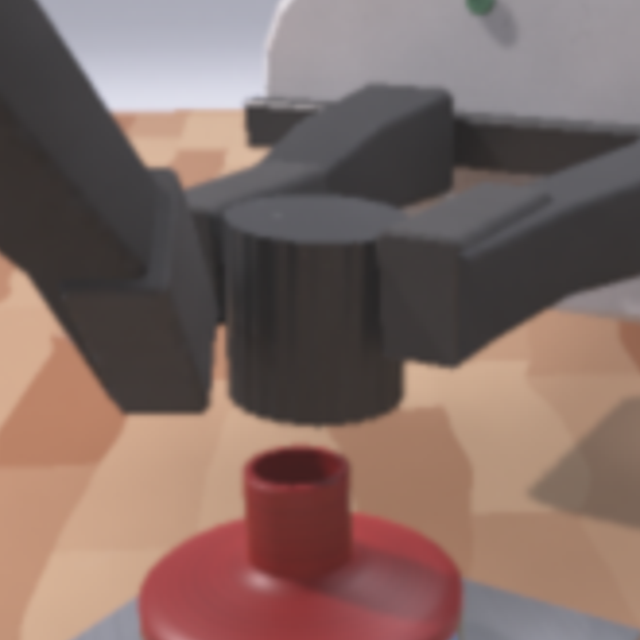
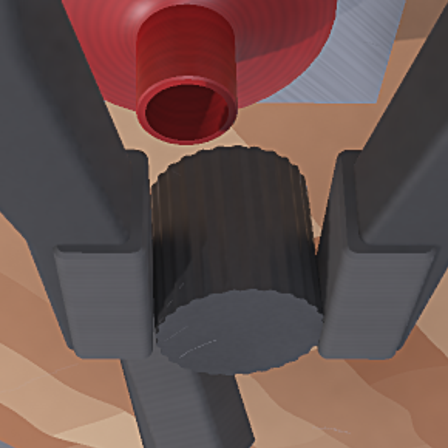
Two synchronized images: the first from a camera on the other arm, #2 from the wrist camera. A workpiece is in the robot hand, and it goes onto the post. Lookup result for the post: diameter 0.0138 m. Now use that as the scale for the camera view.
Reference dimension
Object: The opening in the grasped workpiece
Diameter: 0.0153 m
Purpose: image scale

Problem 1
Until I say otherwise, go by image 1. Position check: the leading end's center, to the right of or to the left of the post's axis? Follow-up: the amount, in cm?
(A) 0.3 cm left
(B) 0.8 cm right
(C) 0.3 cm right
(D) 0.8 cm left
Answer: C

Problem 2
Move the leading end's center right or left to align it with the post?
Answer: left

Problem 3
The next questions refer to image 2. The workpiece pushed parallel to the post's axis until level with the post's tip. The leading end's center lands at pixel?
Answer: (224, 125)

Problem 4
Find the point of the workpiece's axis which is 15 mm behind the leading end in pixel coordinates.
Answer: (236, 293)

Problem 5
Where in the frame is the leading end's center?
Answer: (227, 198)

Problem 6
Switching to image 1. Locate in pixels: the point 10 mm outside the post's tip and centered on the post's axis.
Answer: (292, 392)

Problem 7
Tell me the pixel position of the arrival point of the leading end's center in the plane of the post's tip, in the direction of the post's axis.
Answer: (319, 482)

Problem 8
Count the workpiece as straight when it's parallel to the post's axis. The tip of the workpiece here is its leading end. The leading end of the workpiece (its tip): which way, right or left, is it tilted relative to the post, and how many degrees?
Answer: Left, 3°

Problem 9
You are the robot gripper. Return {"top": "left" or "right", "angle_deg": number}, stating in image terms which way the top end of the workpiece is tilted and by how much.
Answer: {"top": "right", "angle_deg": 3}

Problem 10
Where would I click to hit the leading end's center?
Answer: (316, 392)

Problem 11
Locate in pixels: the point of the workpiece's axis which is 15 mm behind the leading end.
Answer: (318, 270)

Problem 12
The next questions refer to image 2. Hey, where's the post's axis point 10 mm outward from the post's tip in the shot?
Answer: (188, 173)

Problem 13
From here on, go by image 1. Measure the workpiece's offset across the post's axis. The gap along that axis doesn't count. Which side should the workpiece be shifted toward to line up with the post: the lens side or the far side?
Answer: the far side

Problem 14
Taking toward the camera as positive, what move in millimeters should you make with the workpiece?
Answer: -5 mm

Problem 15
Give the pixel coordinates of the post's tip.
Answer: (296, 466)

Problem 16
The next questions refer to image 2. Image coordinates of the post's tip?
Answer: (187, 113)

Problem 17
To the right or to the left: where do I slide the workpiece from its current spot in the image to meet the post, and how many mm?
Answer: To the left, 5 mm

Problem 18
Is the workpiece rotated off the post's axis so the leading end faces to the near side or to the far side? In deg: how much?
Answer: 1° to the far side
